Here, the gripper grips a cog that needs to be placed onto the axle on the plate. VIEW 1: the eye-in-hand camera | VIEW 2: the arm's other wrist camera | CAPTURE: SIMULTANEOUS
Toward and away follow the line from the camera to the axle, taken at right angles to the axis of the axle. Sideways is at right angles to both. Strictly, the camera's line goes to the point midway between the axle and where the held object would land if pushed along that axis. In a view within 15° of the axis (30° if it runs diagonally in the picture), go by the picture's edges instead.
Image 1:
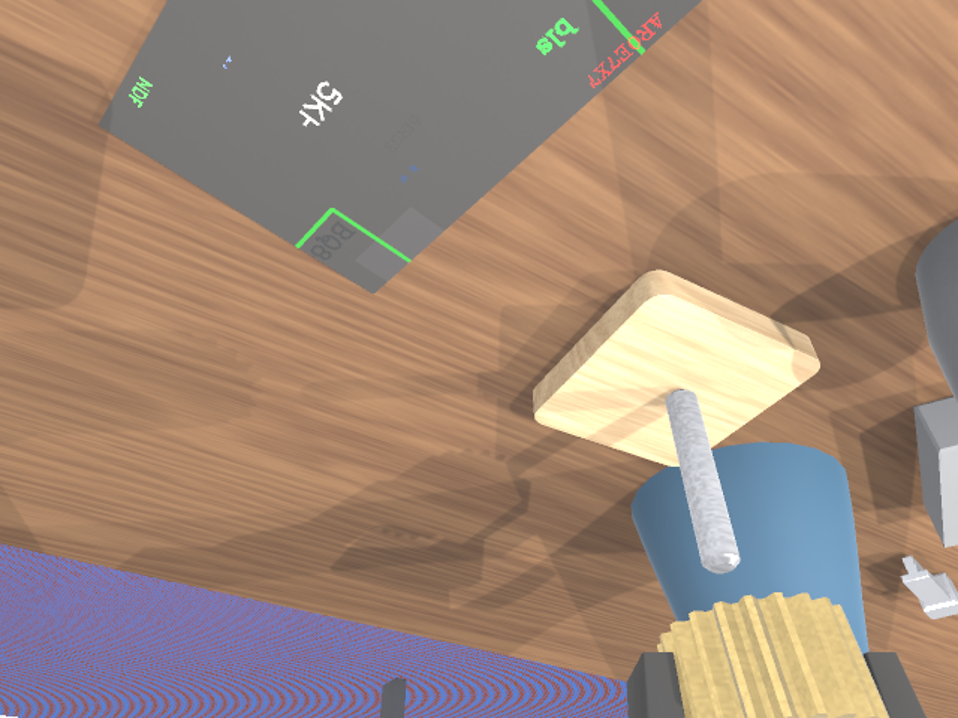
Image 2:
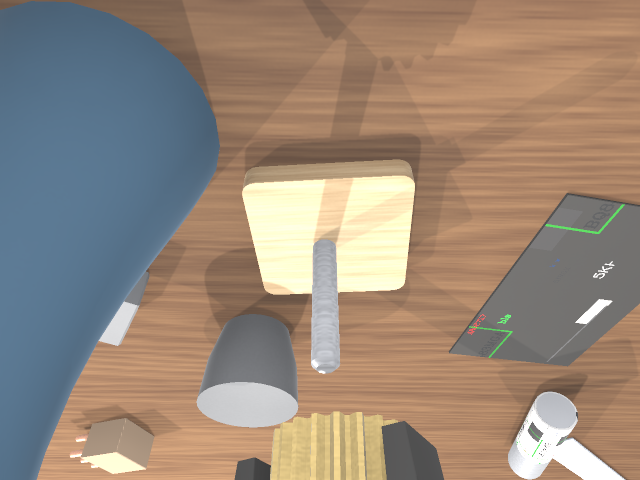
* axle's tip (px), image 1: (722, 568)
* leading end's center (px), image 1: (748, 633)
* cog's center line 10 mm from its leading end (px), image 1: (770, 699)
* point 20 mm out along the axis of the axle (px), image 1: (751, 686)
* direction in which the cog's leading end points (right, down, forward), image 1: [-0.05, -0.71, 0.70]
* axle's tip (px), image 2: (325, 368)
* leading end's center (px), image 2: (341, 436)
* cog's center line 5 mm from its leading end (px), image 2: (341, 461)
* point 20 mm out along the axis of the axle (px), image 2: (326, 459)
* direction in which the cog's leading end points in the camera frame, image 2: [0.01, -0.76, 0.65]
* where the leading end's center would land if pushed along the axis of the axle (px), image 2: (339, 378)
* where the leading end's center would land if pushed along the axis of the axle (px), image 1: (728, 554)
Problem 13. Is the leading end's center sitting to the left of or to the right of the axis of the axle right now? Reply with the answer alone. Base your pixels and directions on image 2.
right
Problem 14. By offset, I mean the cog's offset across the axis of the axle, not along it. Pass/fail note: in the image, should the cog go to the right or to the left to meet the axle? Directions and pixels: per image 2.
To the left
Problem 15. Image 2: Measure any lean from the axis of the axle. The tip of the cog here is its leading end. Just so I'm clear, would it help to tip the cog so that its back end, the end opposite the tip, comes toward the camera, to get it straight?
Yes
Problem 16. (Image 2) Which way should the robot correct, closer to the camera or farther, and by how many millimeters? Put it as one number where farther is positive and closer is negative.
-4.6 mm
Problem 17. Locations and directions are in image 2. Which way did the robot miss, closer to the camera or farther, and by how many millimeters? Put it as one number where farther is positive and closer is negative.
+4.6 mm
